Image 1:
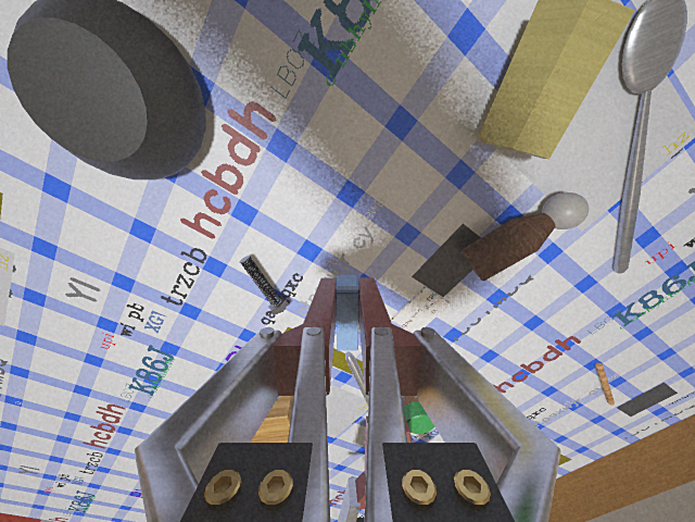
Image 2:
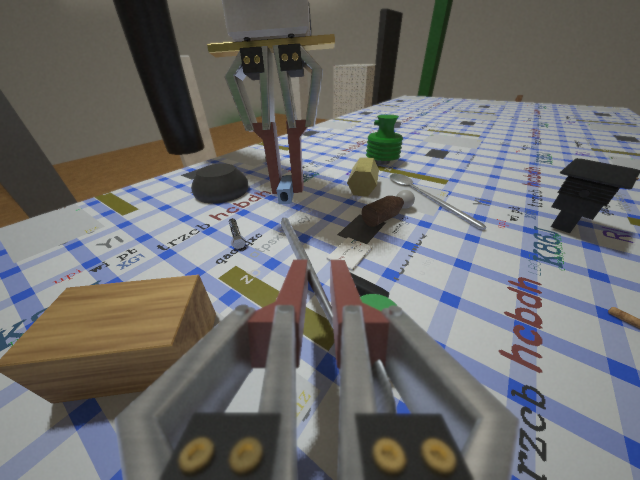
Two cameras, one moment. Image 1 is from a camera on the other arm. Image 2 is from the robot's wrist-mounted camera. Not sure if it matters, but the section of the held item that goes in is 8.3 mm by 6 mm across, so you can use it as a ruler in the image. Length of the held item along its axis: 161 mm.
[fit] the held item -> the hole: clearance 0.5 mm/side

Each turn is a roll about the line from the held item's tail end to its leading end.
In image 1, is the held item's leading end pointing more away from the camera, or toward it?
Toward
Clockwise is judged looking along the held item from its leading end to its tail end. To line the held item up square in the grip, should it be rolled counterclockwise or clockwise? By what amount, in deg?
Clockwise, 18°
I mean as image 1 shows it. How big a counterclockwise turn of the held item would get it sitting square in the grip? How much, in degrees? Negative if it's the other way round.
-18
